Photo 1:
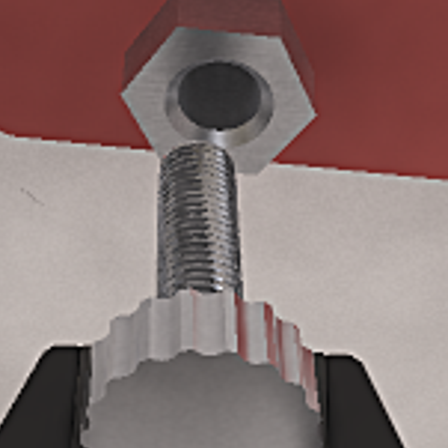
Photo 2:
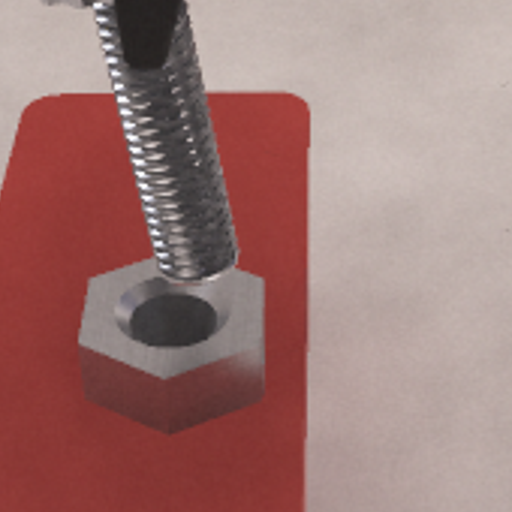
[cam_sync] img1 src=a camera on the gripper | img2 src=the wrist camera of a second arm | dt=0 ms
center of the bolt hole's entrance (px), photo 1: (219, 105)
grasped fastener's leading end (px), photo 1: (197, 171)
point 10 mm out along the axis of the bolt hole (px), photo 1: (217, 155)
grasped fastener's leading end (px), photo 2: (198, 263)
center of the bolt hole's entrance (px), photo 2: (172, 310)
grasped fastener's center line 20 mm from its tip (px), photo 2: (165, 116)
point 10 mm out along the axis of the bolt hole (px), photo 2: (168, 245)
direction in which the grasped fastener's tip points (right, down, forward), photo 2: [0.21, 0.75, 0.62]
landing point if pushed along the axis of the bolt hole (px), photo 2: (202, 322)
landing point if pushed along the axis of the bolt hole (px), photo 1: (199, 126)
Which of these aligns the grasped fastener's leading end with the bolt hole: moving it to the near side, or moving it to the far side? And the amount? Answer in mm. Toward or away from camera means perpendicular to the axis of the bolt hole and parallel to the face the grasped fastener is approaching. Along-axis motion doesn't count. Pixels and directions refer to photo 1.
near side, 3.6 mm
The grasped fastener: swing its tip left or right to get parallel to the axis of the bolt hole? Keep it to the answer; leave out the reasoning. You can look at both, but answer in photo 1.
right
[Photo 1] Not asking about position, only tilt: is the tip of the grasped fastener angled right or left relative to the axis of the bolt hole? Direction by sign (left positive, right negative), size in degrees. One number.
2
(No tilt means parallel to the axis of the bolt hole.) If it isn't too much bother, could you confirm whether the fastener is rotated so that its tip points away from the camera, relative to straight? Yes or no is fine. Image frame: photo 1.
Yes
